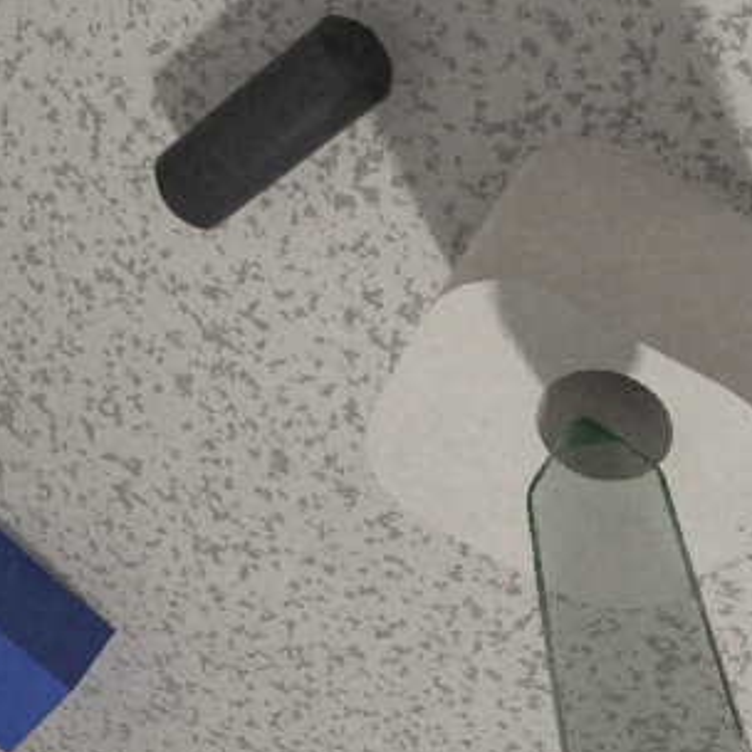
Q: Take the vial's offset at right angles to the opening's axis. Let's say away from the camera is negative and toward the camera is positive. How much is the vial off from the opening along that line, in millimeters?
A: -0.9 mm
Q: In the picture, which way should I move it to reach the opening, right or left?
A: right
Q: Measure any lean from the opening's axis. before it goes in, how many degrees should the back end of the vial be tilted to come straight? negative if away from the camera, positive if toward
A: -6.0°
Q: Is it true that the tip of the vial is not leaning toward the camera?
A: Yes
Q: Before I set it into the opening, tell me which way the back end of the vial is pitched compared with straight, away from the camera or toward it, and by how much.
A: Toward the camera by 6.0°
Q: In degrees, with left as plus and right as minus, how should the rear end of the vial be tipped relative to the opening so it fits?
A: +16.1°
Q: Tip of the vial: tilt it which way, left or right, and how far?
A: 16.1° to the right
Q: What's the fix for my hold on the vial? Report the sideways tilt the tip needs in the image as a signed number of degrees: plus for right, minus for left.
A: 16.1°
